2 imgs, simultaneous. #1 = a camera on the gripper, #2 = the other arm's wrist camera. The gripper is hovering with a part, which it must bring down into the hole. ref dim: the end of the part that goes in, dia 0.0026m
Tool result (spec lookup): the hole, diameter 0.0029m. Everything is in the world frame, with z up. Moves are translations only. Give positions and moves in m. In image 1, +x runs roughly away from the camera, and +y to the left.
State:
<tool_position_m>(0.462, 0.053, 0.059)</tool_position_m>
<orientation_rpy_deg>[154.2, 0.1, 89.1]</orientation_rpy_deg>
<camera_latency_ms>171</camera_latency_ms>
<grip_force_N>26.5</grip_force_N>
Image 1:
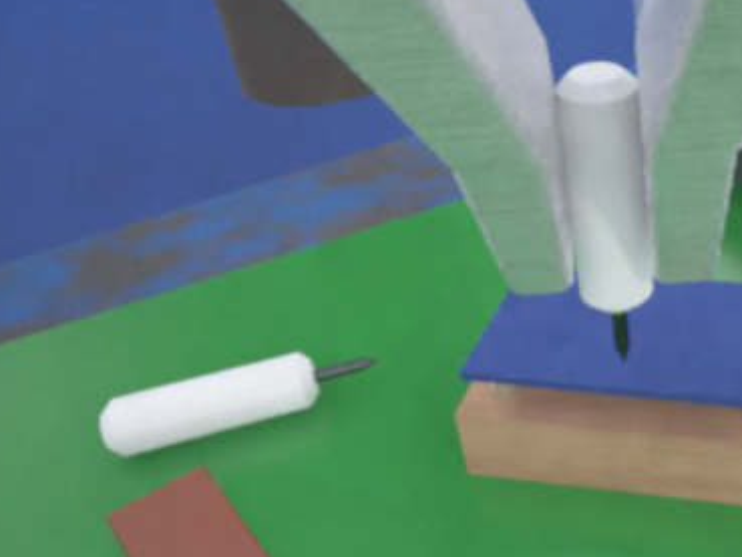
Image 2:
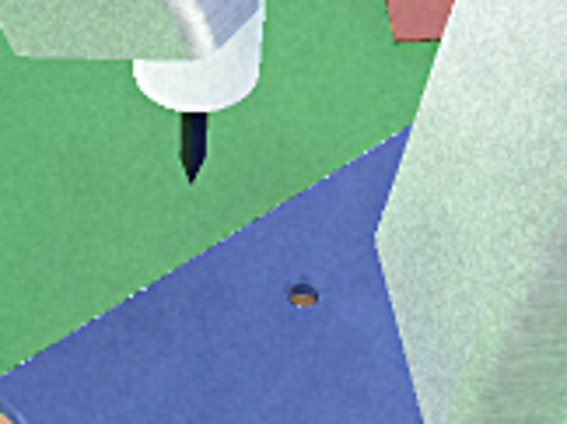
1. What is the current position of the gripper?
(0.462, 0.053, 0.059)

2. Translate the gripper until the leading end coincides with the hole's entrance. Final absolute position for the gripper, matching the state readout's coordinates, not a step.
(0.475, 0.053, 0.051)
